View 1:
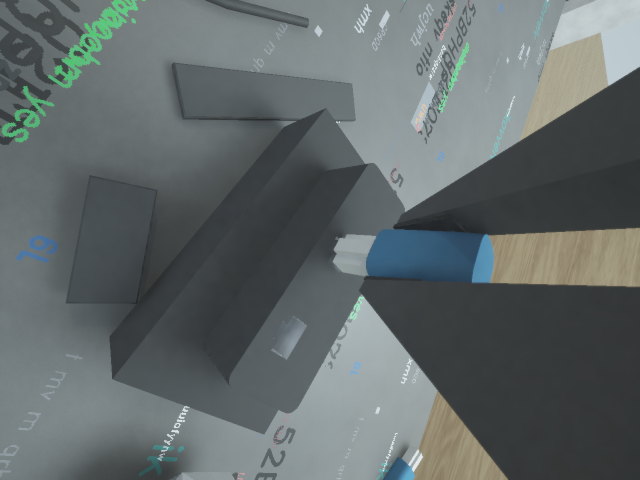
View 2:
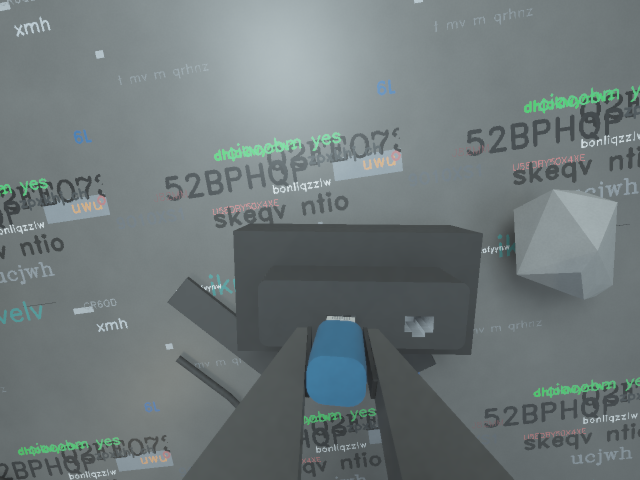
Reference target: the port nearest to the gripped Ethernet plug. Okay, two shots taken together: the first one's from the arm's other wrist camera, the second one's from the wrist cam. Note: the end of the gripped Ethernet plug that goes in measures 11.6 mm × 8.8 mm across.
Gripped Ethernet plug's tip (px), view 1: (344,253)
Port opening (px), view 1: (342,252)
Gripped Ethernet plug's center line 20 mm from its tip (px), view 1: (395,259)
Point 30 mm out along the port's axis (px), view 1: (416,266)
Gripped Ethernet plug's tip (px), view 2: (340,324)
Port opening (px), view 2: (340,323)
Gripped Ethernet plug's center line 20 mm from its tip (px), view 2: (339,344)
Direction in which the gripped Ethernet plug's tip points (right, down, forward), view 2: [0.12, -0.06, 0.99]
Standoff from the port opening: 1 mm
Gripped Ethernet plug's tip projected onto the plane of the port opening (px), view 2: (340,323)
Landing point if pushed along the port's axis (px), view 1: (342,252)
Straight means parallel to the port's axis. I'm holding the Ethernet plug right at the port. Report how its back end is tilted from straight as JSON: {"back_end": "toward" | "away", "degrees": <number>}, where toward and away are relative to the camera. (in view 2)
{"back_end": "toward", "degrees": 6}
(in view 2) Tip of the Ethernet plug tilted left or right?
Right
